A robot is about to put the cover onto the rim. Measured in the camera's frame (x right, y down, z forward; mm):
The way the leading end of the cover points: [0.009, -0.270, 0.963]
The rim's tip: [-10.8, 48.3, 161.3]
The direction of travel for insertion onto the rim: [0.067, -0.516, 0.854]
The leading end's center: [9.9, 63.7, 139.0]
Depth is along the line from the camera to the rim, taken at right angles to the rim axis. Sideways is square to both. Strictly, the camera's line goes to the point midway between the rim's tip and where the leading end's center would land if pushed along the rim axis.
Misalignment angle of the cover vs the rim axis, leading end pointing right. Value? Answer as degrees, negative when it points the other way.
-2
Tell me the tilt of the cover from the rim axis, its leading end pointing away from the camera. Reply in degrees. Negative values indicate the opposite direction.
16
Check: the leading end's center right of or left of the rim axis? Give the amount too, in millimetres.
Right, 22.5 mm
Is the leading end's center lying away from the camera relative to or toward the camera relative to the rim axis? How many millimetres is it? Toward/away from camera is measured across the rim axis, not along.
Away, 0.3 mm
